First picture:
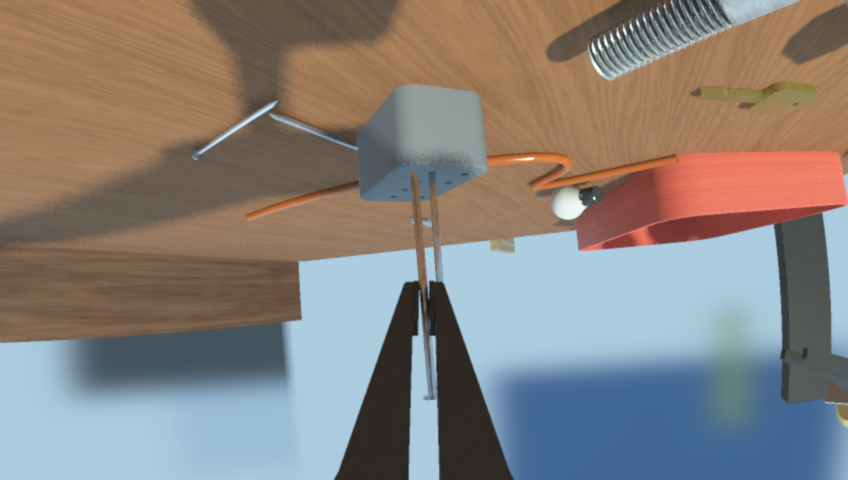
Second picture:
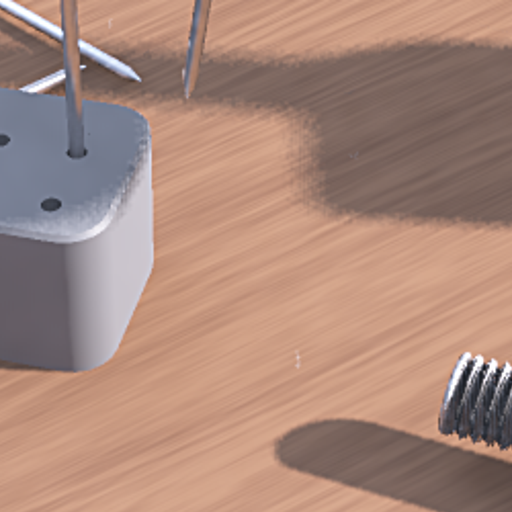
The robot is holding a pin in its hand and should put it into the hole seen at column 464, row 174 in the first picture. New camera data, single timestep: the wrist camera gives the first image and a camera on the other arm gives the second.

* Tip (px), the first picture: [413, 169]
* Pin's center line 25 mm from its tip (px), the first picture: [420, 256]
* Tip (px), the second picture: [187, 97]
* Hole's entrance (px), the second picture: [51, 204]
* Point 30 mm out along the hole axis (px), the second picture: [38, 26]
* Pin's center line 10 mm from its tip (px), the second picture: [196, 39]
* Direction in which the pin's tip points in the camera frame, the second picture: [-0.03, 0.62, 0.78]
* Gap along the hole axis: 3.2 mm
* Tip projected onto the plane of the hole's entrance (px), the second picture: [187, 115]
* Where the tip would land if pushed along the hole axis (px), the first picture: [412, 158]
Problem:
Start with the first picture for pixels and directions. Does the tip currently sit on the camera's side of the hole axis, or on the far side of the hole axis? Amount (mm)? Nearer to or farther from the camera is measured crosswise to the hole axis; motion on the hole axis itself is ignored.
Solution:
22.5 mm to the camera's side
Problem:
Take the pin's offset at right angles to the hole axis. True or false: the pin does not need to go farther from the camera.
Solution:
False
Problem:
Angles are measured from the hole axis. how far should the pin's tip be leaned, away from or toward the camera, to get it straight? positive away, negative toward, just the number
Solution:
-7.8°
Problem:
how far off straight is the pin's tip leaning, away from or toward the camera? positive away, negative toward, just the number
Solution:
+7.8°
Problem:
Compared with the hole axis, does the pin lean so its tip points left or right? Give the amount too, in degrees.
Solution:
1.3° left
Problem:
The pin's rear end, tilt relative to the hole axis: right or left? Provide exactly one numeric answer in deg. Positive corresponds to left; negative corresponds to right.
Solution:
-1.3
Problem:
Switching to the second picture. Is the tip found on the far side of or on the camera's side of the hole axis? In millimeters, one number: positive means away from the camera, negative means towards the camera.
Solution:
18.4
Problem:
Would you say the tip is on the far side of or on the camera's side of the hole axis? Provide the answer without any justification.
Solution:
Far side
